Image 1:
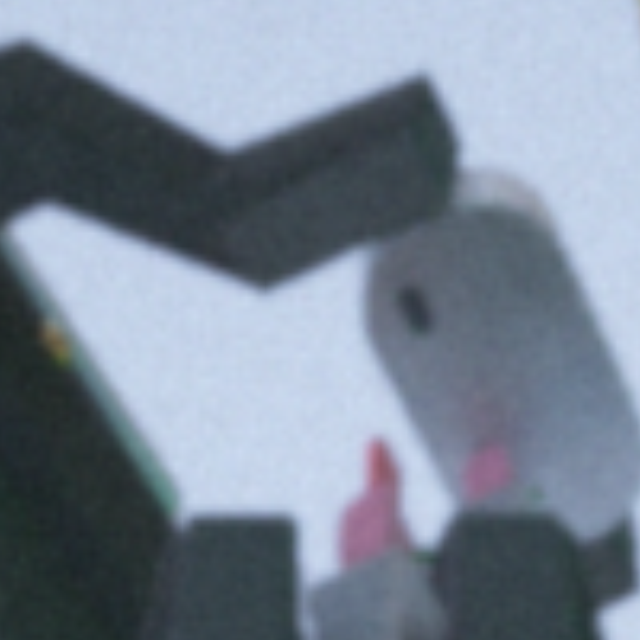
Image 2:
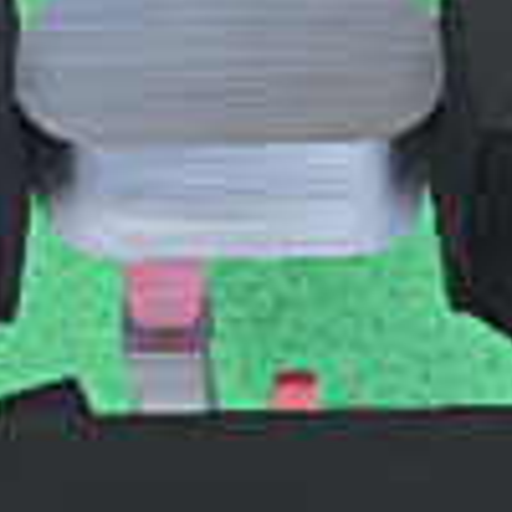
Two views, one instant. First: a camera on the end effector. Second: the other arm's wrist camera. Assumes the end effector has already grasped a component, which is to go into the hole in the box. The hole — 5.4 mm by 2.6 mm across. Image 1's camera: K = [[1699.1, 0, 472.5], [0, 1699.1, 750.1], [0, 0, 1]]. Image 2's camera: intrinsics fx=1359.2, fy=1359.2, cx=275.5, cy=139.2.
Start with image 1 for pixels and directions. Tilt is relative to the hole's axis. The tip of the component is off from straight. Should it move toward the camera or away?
away
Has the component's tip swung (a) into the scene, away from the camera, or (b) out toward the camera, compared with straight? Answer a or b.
b
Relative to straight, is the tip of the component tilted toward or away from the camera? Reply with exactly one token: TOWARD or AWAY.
TOWARD
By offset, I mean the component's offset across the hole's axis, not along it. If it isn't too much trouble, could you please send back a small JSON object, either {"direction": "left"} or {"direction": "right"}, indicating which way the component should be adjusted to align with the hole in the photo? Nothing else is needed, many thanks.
{"direction": "right"}
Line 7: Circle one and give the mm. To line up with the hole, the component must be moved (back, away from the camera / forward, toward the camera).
Forward, toward the camera, 7.2 mm
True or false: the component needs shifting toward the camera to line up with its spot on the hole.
True
